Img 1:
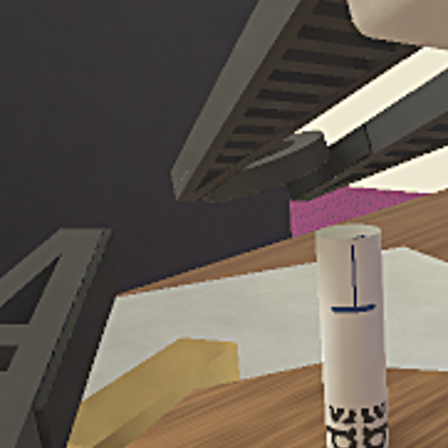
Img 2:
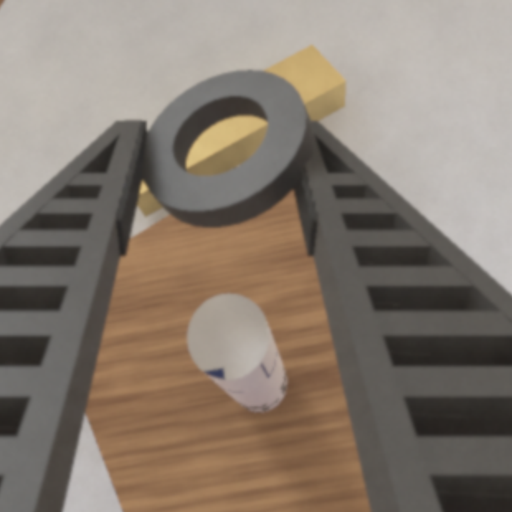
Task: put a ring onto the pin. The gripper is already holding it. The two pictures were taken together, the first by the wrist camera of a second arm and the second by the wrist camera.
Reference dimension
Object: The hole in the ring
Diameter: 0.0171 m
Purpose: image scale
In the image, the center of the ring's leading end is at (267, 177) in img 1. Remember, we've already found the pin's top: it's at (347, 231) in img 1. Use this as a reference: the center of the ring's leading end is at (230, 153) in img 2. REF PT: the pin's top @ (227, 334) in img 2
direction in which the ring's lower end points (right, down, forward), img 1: [0.31, 0.91, 0.27]
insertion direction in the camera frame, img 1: [0.05, 0.97, 0.25]
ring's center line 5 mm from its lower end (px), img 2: (220, 135)
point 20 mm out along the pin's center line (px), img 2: (203, 299)
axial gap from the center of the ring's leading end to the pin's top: 8 mm
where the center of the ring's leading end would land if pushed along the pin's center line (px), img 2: (237, 175)
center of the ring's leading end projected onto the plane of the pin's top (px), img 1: (269, 212)
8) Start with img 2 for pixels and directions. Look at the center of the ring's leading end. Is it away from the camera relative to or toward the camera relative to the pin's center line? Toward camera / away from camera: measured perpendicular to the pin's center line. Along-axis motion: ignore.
away
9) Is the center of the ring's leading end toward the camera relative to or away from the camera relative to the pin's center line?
away
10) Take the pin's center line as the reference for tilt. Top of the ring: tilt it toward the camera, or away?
Toward
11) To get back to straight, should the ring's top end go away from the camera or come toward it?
Toward
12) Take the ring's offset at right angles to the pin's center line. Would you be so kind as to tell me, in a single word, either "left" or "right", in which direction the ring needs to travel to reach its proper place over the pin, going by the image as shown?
left
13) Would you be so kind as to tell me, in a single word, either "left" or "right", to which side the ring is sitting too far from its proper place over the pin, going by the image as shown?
right
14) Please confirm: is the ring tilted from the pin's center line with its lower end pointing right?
yes
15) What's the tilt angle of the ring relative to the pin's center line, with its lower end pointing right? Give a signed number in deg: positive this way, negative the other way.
9
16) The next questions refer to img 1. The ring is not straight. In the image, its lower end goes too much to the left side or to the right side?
right
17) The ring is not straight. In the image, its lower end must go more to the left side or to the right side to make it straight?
left
